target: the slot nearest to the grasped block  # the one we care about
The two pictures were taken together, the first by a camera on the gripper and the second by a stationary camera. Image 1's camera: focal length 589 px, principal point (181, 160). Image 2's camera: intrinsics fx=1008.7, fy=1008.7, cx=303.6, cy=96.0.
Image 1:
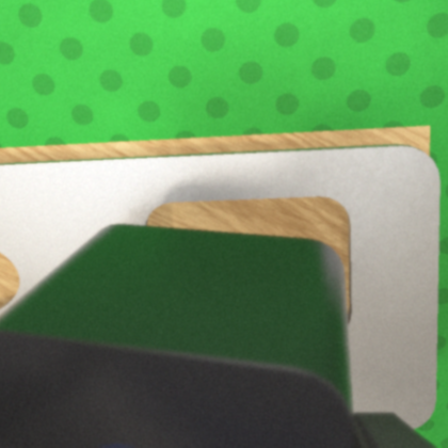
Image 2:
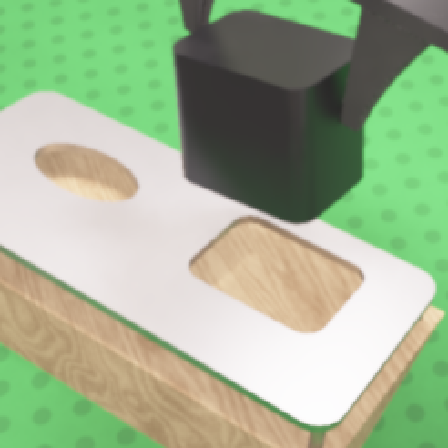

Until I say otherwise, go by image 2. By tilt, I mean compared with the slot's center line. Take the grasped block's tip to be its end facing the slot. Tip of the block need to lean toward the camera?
No
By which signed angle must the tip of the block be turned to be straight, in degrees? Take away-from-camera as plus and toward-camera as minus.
+4°
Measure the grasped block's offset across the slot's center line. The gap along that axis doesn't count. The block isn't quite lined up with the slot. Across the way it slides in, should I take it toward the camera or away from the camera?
toward
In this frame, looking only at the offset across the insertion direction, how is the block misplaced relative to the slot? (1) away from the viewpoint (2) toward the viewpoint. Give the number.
1
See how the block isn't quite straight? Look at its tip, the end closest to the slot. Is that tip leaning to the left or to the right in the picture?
Right
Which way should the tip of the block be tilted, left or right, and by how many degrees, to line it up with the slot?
Left, 7 degrees
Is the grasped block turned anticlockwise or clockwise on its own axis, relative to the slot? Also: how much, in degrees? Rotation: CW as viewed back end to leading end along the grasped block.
4° clockwise
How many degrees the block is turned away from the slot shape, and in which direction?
4° clockwise
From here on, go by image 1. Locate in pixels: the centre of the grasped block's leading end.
(210, 319)
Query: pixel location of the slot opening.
(248, 271)
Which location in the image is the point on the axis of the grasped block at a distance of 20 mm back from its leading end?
(189, 369)
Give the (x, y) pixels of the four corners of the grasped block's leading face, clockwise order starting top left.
(88, 220), (347, 240), (336, 421), (94, 386)
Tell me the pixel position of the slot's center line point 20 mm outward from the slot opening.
(249, 303)
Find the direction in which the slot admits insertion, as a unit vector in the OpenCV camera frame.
[0.10, -0.20, 0.97]
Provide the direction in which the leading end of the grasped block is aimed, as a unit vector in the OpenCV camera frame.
[0.24, -0.20, 0.95]
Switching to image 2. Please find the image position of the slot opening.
(277, 270)
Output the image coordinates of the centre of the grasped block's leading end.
(273, 174)
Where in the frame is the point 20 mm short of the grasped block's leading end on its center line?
(271, 124)
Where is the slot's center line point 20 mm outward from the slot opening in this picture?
(282, 228)
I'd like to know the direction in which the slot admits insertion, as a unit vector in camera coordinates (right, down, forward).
[-0.11, 0.83, 0.55]
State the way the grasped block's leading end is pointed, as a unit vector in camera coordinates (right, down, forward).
[0.02, 0.88, 0.48]
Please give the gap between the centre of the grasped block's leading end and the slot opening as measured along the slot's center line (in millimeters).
36.3
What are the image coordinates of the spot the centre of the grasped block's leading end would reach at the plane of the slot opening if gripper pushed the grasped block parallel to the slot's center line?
(264, 254)
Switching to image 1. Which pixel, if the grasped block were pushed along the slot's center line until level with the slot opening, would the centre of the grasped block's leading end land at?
(216, 257)
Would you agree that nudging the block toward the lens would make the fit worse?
Yes
